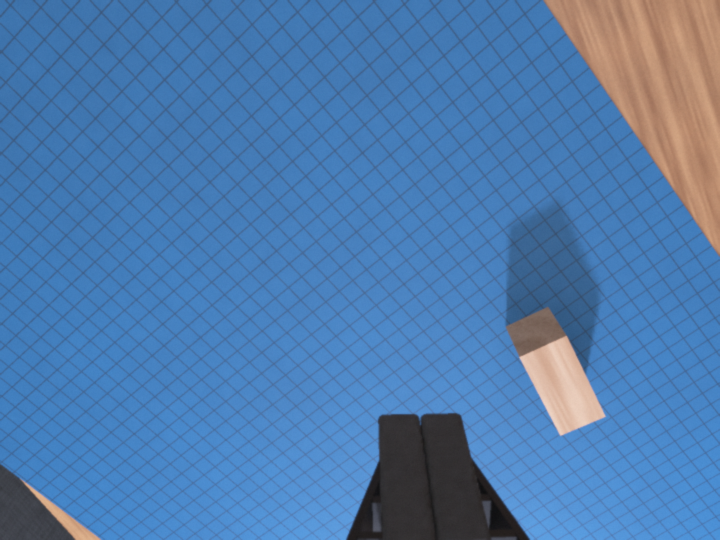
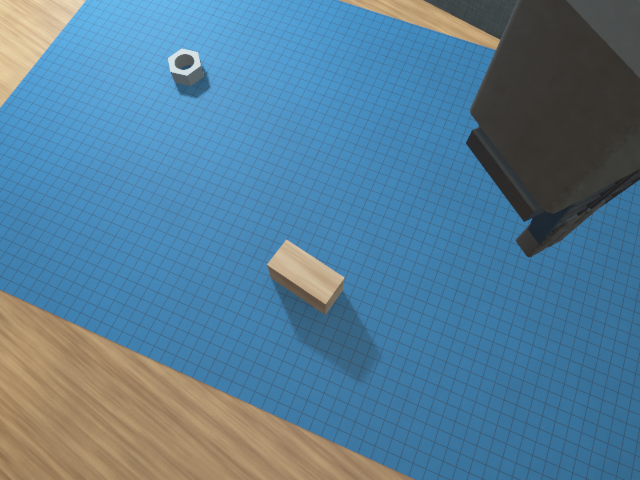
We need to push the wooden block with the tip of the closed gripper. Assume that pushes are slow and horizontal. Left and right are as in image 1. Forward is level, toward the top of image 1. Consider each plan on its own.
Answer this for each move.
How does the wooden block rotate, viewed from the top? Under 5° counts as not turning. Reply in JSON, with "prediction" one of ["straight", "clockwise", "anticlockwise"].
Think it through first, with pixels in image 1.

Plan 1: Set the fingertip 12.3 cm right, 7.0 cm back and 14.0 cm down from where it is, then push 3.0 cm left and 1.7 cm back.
Center of mass: (554, 370)
Path: (650, 370) to (581, 400)
Looking along the push, its line passes 2.1 cm left of the center of mass.
Pushing on the left turns it clockwise.
Answer: {"prediction": "clockwise"}

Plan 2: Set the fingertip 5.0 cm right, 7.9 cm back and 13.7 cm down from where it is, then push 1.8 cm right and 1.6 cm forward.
Center of mass: (554, 370)
Path: (496, 390) to (537, 361)
Looking along the push, its line passes 1.2 cm left of the center of mass.
Pushing on the left turns it clockwise.
Answer: {"prediction": "clockwise"}

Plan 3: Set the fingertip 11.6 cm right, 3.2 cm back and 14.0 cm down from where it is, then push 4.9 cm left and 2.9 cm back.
Center of mass: (554, 370)
Path: (650, 296) to (534, 353)
Looking along the push, its line passes 1.4 cm right of the center of mass.
Pushing on the right turns it counterclockwise.
Answer: {"prediction": "anticlockwise"}

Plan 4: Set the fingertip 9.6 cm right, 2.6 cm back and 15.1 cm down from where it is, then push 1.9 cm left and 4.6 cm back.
Center of mass: (554, 370)
Path: (600, 275) to (547, 362)
The line of the push goes through the center of mass.
The fingertip meets that side 38° from head-on, so it slides along it, and the force ends up right of the center of mass.
That turns it counterclockwise.
Answer: {"prediction": "anticlockwise"}

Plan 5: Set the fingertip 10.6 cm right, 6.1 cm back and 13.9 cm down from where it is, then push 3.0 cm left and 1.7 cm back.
Center of mass: (554, 370)
Path: (617, 355) to (547, 387)
Looking along the push, its line passes 0.6 cm left of the center of mass.
Pushing on the left turns it clockwise.
Answer: {"prediction": "clockwise"}

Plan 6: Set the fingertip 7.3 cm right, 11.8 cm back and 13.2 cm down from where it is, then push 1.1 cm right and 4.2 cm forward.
Center of mass: (554, 370)
Path: (537, 463) to (570, 389)
Looking along the push, its line passes 0.6 cm right of the center of mass.
Pushing on the right turns it counterclockwise.
Answer: {"prediction": "anticlockwise"}

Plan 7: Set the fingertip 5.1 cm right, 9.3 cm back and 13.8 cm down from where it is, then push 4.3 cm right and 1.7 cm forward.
Center of mass: (554, 370)
Path: (494, 413) to (589, 382)
Looking along the push, its line passes 1.0 cm right of the center of mass.
Pushing on the right turns it counterclockwise.
Answer: {"prediction": "anticlockwise"}

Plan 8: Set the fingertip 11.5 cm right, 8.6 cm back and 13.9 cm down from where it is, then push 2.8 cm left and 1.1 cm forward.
Center of mass: (554, 370)
Path: (629, 401) to (573, 380)
Looking along the push, its line passes 0.1 cm left of the center of mass.
The fingertip meets that side 51° from head-on, so it slides along it, and the force ends up left of the center of mass.
That turns it clockwise.
Answer: {"prediction": "clockwise"}
